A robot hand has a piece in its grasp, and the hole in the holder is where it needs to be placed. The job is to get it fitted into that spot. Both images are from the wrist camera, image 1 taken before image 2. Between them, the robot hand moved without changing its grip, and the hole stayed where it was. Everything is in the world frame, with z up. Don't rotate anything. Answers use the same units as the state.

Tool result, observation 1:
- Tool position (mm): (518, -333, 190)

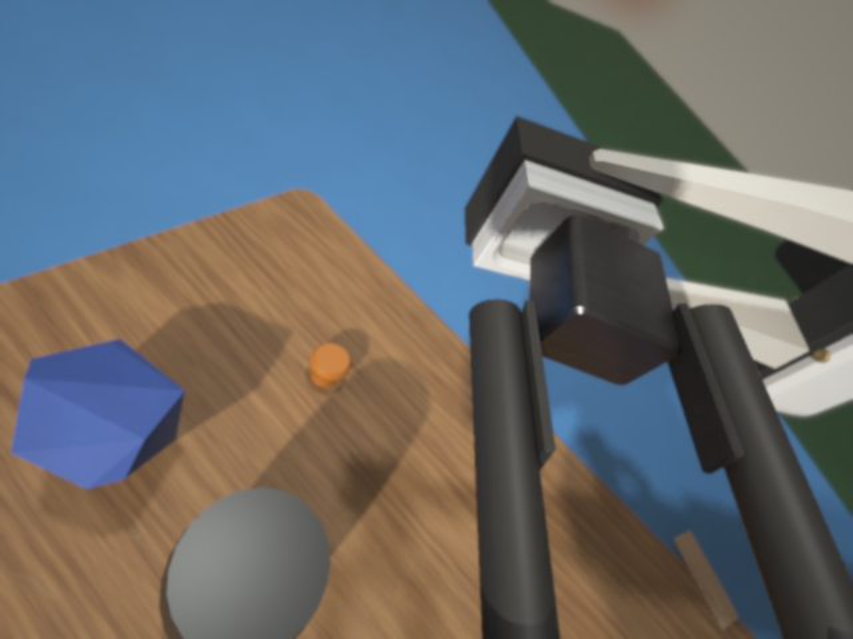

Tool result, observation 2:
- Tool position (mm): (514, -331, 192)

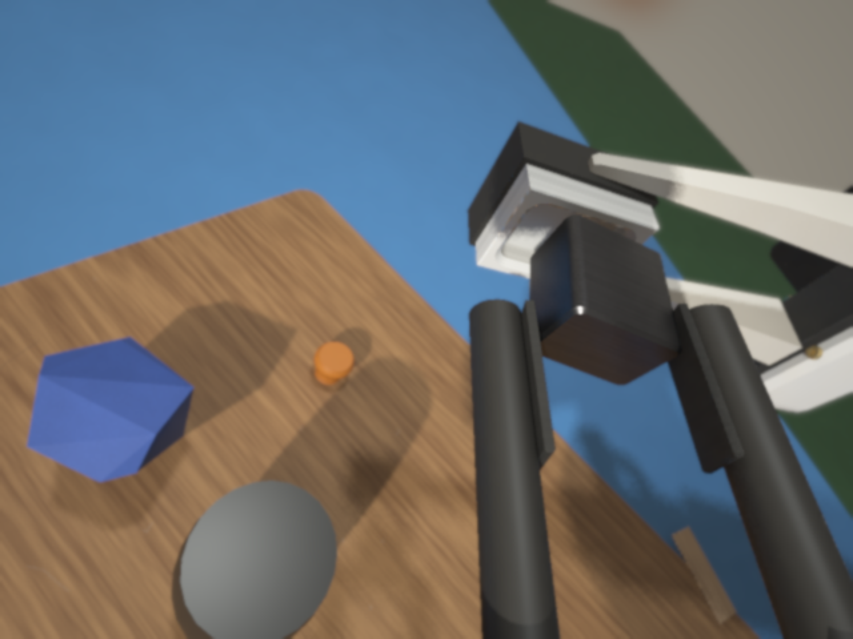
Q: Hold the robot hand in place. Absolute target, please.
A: (514, -331, 192)

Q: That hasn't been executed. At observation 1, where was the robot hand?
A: (518, -333, 190)
